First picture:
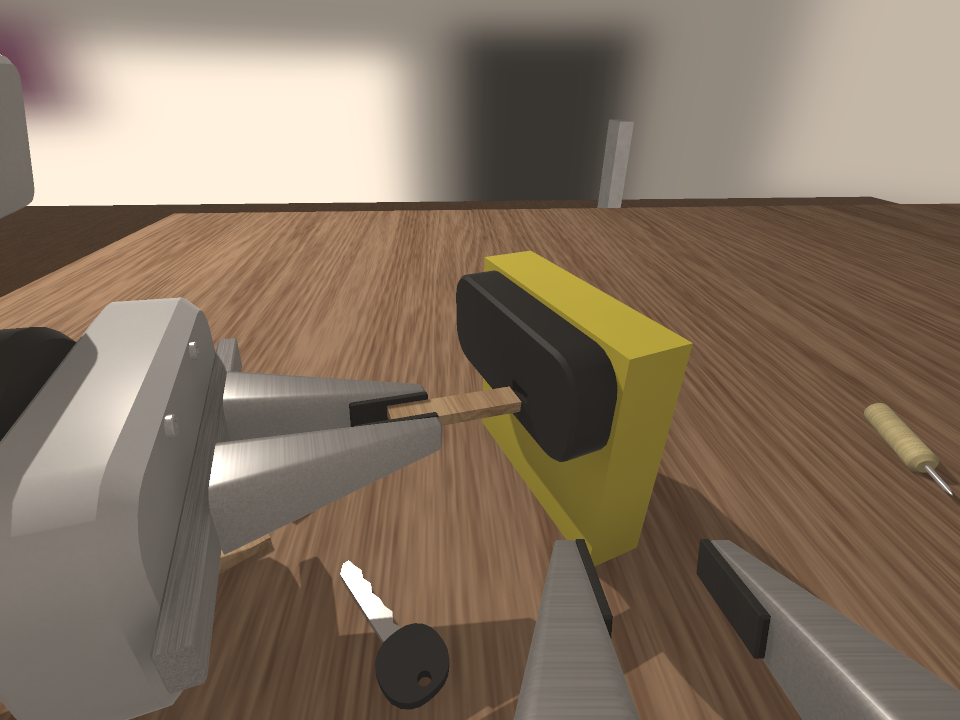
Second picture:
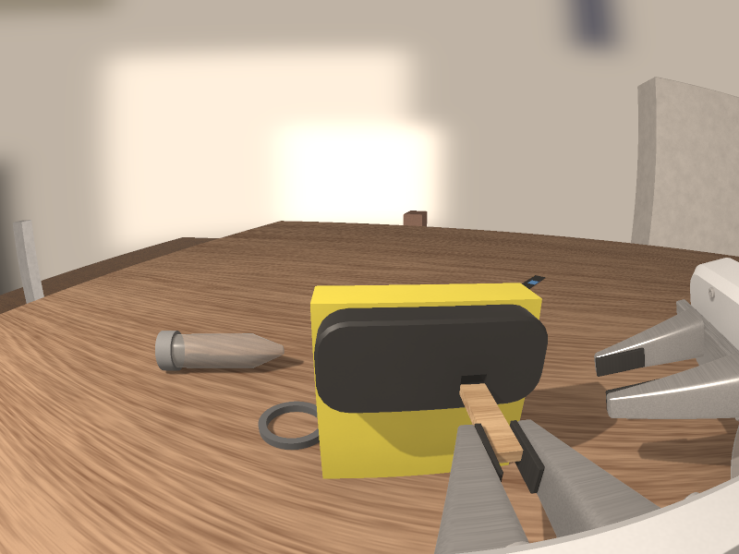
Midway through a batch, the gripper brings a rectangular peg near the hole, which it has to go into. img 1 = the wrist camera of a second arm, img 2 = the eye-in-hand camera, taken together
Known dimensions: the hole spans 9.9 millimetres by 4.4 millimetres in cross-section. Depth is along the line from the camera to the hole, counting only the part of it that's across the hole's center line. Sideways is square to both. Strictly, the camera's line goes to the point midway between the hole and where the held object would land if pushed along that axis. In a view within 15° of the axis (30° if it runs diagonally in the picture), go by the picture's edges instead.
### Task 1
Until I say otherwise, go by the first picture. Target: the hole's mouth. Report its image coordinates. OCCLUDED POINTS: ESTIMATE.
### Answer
(519, 391)
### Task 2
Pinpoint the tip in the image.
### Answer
(514, 398)
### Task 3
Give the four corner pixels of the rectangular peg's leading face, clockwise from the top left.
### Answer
(509, 386), (521, 401), (520, 411), (508, 395)
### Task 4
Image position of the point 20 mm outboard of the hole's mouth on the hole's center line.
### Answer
(463, 406)
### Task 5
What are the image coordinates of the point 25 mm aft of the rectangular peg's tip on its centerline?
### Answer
(442, 411)
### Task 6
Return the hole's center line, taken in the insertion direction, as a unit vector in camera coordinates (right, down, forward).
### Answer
[0.91, -0.20, 0.36]
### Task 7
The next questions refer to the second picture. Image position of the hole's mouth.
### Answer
(473, 380)
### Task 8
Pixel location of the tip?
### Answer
(472, 388)
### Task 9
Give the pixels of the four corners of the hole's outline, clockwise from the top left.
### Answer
(461, 375), (487, 374), (485, 384), (460, 386)
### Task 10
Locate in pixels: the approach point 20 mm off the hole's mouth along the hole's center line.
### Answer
(490, 411)
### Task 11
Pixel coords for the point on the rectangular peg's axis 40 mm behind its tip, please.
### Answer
(505, 454)
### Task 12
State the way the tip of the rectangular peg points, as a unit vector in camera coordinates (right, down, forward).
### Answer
[0.00, -0.21, 0.98]
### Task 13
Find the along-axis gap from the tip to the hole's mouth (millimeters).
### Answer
1 mm
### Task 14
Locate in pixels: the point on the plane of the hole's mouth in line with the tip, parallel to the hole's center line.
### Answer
(471, 386)
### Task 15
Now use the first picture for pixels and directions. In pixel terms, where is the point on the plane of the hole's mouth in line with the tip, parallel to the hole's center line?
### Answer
(518, 397)
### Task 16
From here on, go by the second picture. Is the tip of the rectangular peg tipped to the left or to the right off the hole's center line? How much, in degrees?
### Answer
right, 1°
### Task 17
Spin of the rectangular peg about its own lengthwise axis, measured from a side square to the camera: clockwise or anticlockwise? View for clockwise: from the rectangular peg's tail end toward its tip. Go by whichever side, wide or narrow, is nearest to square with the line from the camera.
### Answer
clockwise
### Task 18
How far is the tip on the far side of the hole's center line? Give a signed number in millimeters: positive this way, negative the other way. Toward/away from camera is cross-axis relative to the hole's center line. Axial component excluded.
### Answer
2
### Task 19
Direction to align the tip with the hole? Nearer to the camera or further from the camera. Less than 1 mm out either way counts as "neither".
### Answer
nearer
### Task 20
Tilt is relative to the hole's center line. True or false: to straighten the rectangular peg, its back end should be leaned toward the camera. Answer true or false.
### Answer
false
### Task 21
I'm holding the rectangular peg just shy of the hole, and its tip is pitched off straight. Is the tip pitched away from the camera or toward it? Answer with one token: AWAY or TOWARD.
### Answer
AWAY
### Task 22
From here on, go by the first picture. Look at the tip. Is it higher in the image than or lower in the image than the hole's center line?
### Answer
lower
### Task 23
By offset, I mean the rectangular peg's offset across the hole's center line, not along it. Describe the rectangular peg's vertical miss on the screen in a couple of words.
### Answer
Too far down
